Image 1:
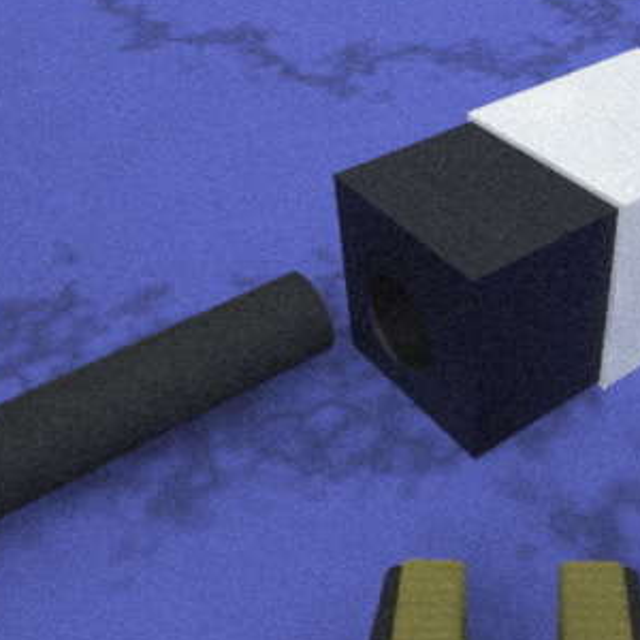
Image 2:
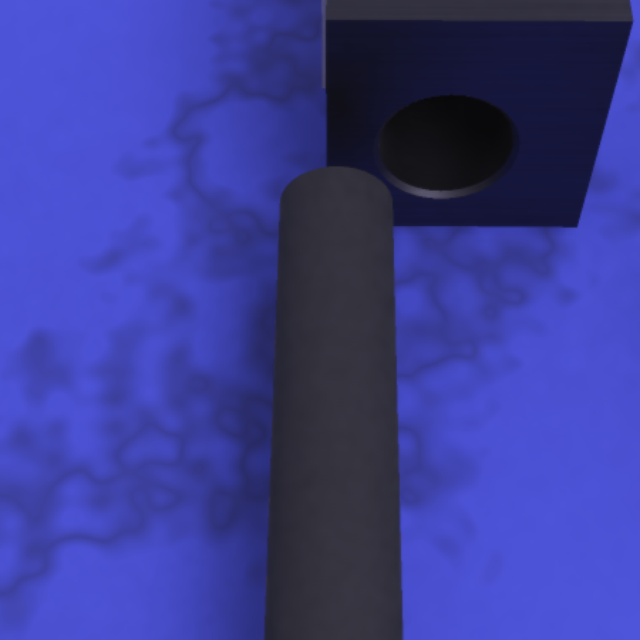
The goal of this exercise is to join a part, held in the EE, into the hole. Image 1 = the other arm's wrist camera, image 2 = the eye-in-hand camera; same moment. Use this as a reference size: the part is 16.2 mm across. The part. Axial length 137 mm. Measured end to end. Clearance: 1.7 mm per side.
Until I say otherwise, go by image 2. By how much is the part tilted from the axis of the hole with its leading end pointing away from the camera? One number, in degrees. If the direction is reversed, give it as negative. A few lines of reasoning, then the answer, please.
Leading end at (336, 205)
50 mm back along its center line: (334, 521)
If it were straight, that would be at (331, 519)
The difference has a component of 2.0 px further from the camera
At about 3.64 px/mm, that's 2.0 / 3.64 = 0.5 mm
Its tail end leans asin(0.5 / 50) = 1° that way, so its leading end points nearer to the camera
So: -1
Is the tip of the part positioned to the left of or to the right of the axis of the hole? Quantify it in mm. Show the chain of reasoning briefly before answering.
Leading end at (336, 205), hole at (446, 149)
Gap along the axis ≈ 8.7 mm
Pushed straight in, it lands at (336, 159)
Its miss has a component of 109.3 px to the left
Scale that way ≈ 6.88 px/mm
Offset = 109.3 / 6.88 = 15.9 mm
So: 15.9 mm left
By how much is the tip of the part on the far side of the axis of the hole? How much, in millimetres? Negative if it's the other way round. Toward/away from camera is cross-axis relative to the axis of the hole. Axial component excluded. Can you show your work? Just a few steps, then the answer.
Image 2: leading end at (336, 205), hole at (446, 149)
Image 1: leading end at (310, 310), hole at (397, 324)
Let g be the gap along the axis, d the offset away from image 2's camera, and s the offset to the right in image 2
s ≈ -15.9 mm
In image 2 it looks 6.6 mm out along the axis: 0.72 g + 0.69 d + 0.04 s = 6.6
In image 1 it looks -9.7 mm across the axis (down is positive): 0.74 d + 0.67 s = -9.7
Solving: g = 8.8 mm, d = 1.3 mm
So: +1.3
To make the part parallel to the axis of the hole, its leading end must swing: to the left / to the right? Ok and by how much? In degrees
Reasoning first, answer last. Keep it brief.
Leading end at (336, 205)
50 mm back along its center line: (334, 521)
If it were straight, that would be at (331, 519)
The difference has a component of 2.6 px to the right
At about 8.17 px/mm, that's 2.6 / 8.17 = 0.3 mm
Its tail end leans asin(0.3 / 50) = 0° that way
So: 0 deg
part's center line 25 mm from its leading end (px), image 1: (185, 371)
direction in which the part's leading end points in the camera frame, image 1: [0.76, -0.40, 0.51]
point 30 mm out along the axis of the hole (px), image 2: (453, 318)
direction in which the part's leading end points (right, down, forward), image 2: [0.01, -0.87, 0.49]
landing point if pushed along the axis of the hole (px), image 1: (350, 291)
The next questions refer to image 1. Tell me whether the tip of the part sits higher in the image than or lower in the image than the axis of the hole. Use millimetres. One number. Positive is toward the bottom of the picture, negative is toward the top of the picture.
-9.3
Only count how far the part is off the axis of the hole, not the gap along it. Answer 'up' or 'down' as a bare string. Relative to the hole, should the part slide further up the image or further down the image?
down
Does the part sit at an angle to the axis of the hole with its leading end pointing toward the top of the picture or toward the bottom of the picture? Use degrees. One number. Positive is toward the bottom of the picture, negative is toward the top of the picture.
-1
